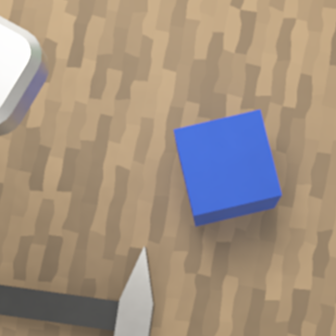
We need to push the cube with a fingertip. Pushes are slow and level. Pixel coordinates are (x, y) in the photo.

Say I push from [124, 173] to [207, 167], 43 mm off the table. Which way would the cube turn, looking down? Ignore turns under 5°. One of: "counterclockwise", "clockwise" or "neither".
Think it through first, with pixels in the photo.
In the photo, it goes mostly right.
The center of mass is at [226, 170].
The push's line passes through the center of mass.
Pushing right, through the center of mass, slides it with almost no turn.
Answer: neither
